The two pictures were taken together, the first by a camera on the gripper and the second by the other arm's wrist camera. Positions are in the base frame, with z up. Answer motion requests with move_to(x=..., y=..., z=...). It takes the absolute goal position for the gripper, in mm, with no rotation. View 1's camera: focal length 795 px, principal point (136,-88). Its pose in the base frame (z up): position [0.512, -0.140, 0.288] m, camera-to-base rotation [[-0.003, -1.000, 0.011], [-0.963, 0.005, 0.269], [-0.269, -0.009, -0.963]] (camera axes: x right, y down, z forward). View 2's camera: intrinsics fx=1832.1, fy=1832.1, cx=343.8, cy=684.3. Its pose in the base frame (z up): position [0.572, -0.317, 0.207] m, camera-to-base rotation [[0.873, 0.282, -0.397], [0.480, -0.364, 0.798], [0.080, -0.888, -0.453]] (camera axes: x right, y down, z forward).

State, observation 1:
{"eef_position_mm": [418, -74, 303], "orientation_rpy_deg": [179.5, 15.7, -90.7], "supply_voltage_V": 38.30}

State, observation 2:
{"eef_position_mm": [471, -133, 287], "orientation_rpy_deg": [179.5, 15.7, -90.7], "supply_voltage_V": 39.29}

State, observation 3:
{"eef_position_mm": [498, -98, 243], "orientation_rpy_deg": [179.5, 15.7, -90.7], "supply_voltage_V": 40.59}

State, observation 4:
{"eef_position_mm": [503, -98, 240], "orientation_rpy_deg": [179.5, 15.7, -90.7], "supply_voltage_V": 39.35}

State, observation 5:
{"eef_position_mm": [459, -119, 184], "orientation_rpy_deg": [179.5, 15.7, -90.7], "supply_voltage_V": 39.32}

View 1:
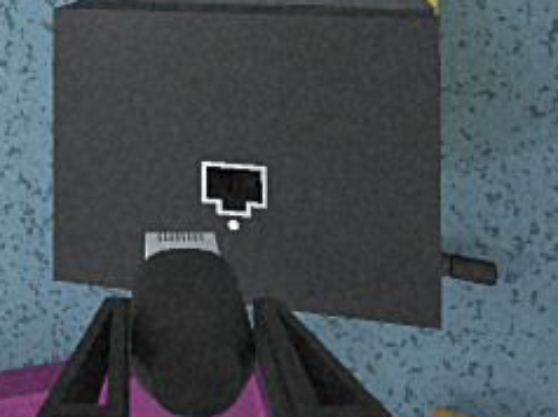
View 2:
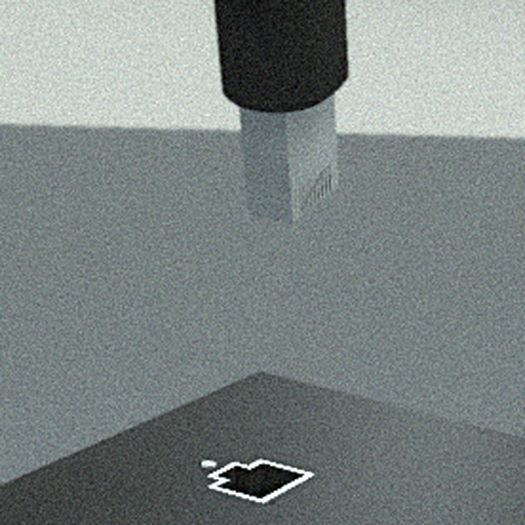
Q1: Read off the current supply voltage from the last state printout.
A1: 39.32 V
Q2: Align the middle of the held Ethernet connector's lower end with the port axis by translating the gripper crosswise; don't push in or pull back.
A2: move_to(x=459, y=-123, z=184)
